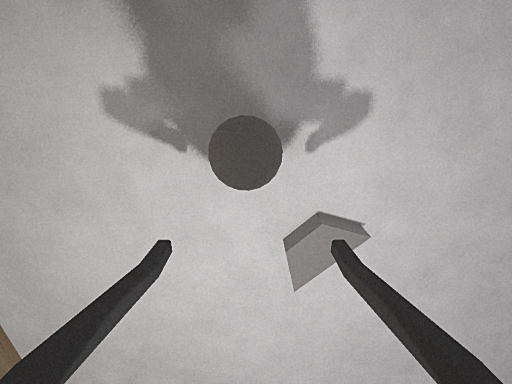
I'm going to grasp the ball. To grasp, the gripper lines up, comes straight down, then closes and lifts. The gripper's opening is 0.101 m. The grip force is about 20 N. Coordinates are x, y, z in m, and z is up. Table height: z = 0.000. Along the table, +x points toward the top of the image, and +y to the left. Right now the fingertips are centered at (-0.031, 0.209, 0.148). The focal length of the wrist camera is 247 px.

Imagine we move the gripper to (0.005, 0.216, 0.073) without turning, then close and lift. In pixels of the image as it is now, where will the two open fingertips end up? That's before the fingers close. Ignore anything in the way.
(185, 161) and (302, 162)

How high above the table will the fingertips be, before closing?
0.073 m

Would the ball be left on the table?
Yes.

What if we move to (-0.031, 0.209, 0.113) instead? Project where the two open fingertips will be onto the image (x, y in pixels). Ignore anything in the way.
(186, 220) and (317, 220)

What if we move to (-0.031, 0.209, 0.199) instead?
(136, 312) and (365, 311)

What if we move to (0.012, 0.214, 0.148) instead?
(153, 183) and (330, 183)

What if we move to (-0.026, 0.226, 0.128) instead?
(156, 224) and (299, 224)

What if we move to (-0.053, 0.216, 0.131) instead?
(173, 259) and (312, 259)

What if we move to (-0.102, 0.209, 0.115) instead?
(194, 295) and (311, 295)

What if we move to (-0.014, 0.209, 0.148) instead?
(168, 222) and (334, 223)

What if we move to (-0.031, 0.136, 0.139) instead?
(286, 238) and (435, 238)
